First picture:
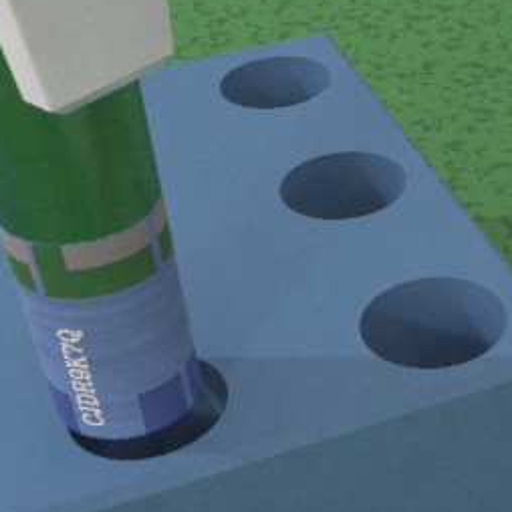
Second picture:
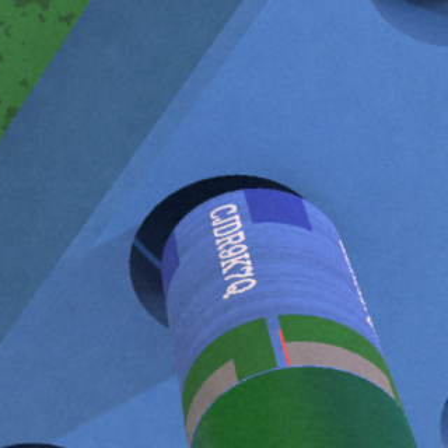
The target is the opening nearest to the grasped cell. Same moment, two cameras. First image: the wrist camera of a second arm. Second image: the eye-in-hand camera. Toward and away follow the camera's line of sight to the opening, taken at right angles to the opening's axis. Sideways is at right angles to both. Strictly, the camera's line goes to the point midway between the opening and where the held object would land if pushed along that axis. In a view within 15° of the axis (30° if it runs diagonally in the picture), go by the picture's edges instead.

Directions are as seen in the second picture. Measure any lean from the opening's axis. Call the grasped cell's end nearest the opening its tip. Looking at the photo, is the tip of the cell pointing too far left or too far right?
It's pointing too far right.

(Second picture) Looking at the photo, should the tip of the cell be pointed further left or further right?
It should be pointed further left.

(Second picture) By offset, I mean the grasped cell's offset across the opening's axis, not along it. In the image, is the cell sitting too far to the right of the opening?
Yes

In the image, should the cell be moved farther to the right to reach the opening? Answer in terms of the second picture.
No
